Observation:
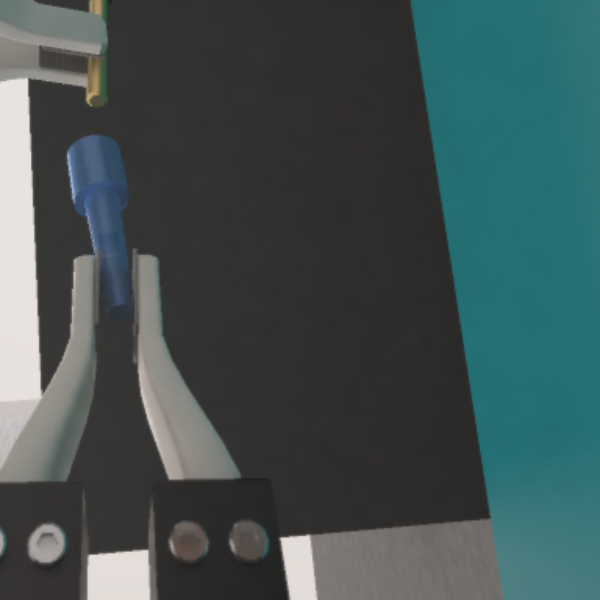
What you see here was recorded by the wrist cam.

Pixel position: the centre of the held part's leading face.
(93, 153)

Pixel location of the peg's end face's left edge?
(89, 101)

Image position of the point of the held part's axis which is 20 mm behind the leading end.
(105, 218)

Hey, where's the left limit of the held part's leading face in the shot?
(67, 155)

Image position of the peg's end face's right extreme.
(104, 101)

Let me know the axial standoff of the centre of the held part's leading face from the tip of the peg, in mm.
14 mm

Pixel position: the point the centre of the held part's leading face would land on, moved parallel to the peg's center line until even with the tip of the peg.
(94, 114)

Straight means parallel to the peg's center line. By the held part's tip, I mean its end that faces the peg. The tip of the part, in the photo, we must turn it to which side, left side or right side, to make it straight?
right

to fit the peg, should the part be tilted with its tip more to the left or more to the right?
right

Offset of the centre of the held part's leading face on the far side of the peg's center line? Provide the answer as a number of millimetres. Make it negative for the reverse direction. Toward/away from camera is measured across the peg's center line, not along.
4

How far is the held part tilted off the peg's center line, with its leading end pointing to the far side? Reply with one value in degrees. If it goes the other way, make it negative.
0

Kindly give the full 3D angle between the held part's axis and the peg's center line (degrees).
8°
